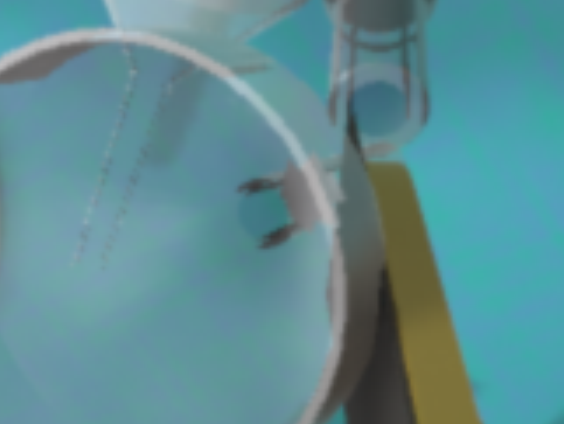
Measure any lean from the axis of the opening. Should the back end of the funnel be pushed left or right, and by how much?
Right, 16°
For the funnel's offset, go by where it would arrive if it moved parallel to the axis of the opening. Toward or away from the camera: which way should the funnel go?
Toward the camera
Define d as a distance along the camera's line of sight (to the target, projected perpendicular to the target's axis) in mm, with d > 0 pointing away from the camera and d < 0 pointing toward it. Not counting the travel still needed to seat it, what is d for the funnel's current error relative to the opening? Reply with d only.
3
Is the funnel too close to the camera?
No.
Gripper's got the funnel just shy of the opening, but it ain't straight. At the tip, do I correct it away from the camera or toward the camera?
Toward
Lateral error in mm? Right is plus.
1 mm
